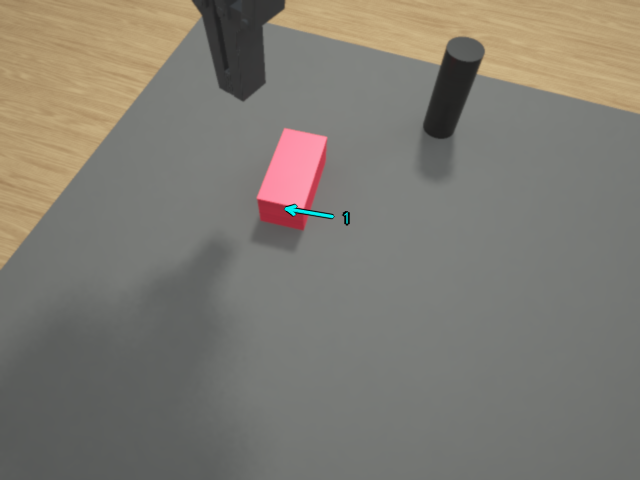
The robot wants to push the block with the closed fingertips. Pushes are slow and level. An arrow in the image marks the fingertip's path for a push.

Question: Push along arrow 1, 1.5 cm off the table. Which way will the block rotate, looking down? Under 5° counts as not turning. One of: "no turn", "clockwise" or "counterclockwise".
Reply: clockwise
